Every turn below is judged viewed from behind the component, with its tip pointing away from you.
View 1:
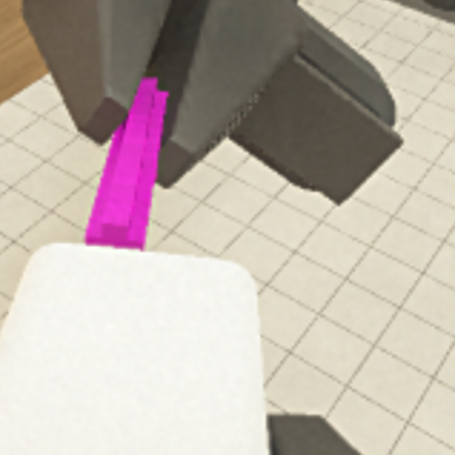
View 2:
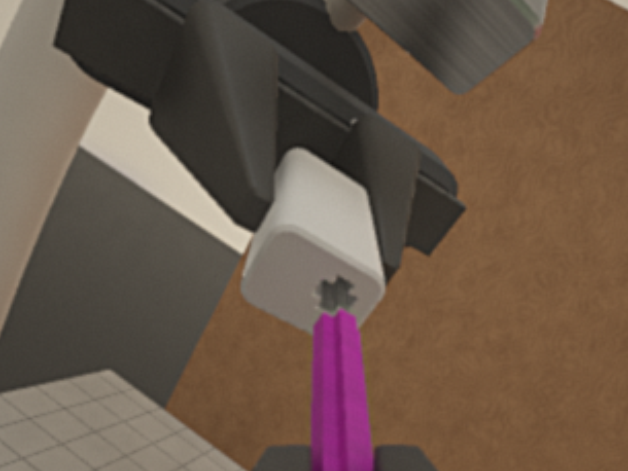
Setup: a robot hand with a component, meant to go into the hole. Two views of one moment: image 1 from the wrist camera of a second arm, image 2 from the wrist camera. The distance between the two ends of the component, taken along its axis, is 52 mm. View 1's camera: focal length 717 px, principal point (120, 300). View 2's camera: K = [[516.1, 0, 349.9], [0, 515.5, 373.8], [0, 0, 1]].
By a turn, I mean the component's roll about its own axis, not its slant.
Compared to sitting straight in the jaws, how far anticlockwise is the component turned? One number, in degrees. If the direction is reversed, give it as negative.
-31
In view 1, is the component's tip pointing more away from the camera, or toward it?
Toward
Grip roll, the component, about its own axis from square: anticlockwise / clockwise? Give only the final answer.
Clockwise
